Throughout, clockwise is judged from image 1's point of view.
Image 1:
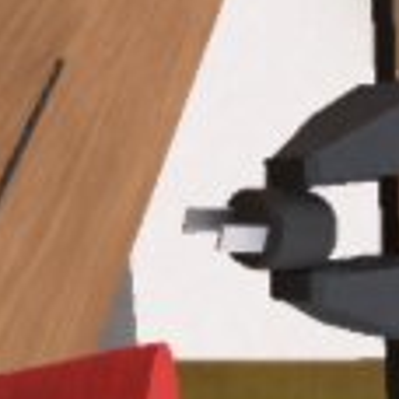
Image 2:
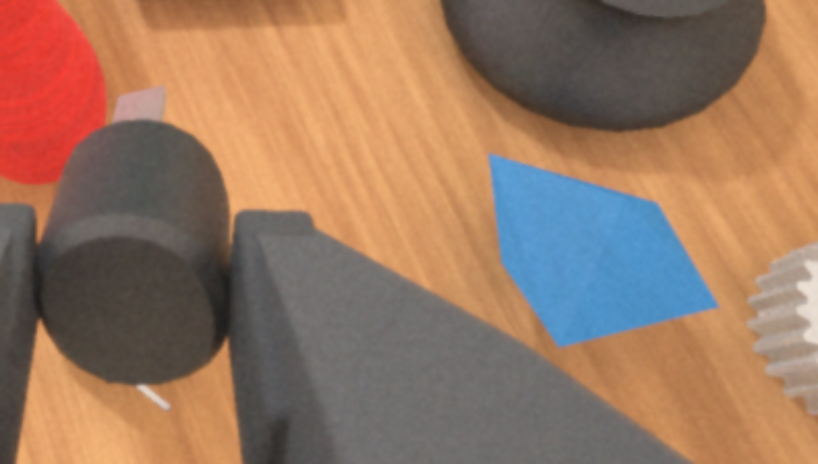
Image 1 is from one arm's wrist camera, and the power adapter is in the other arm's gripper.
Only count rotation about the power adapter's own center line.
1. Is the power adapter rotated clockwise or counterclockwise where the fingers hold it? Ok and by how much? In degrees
19° clockwise

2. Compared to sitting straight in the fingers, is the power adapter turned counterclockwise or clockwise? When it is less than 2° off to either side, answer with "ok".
Clockwise

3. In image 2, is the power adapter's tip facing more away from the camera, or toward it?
Away
